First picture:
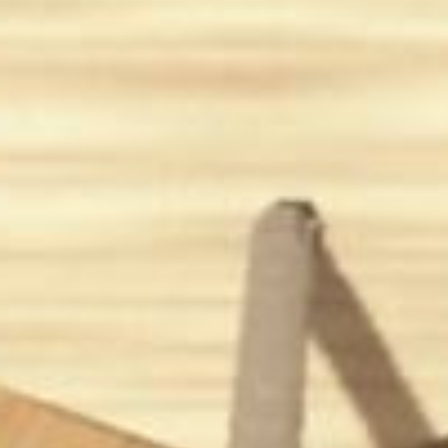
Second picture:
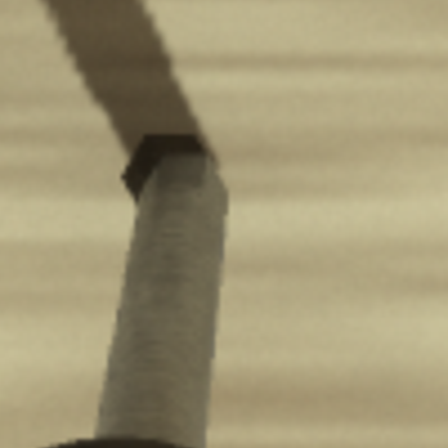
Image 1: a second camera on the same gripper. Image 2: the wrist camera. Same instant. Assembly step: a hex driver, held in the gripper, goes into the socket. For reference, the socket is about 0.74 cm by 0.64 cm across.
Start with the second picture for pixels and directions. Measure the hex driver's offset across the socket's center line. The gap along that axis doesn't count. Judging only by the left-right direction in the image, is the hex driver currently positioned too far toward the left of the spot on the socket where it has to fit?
No
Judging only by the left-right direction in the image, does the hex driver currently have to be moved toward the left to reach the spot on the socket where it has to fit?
Yes
